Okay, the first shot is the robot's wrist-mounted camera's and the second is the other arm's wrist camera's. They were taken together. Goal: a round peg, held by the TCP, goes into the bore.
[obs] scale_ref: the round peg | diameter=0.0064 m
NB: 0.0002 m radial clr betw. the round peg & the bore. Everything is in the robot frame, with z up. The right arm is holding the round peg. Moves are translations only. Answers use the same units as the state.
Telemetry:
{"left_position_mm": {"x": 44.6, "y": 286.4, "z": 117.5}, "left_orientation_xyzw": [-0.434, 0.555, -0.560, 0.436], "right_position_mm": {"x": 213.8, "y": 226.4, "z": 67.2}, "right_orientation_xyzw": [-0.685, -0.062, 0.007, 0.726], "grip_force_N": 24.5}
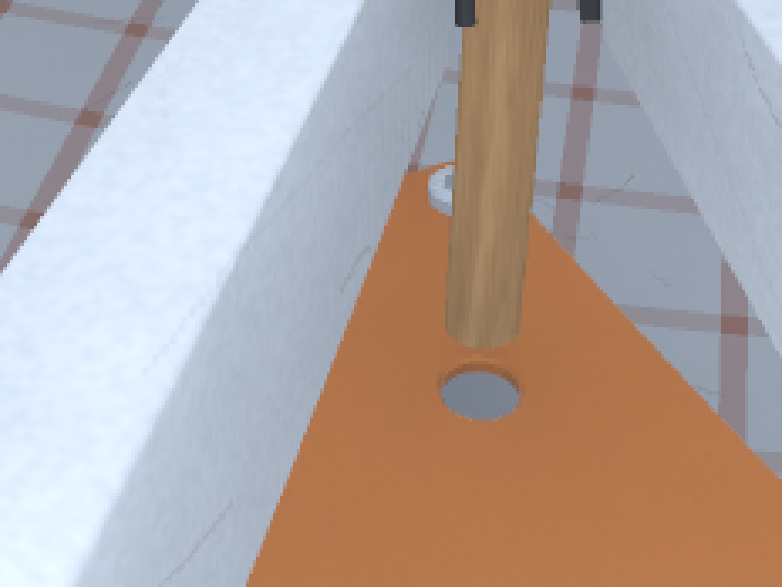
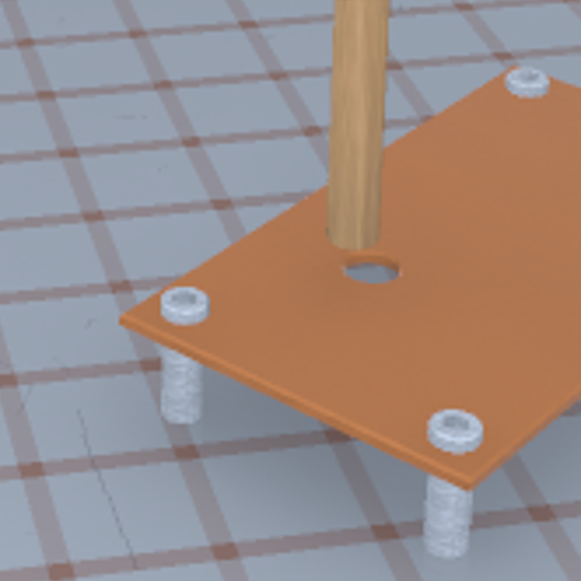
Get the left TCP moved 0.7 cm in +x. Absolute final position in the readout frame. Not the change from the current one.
{"x": 51.6, "y": 286.4, "z": 117.5}
